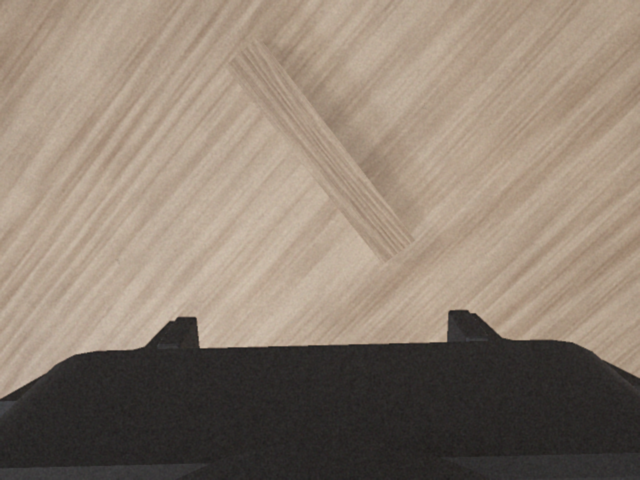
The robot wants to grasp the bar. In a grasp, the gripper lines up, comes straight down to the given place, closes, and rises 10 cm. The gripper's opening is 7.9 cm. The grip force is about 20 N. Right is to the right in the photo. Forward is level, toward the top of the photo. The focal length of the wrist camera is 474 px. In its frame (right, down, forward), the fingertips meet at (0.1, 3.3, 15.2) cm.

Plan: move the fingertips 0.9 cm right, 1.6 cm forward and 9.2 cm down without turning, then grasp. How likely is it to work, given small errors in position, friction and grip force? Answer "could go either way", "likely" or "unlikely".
likely

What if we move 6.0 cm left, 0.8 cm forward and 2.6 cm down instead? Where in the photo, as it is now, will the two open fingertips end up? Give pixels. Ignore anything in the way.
(53, 294) and (267, 289)

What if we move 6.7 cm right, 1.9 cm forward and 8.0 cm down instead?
(378, 229) and (544, 225)
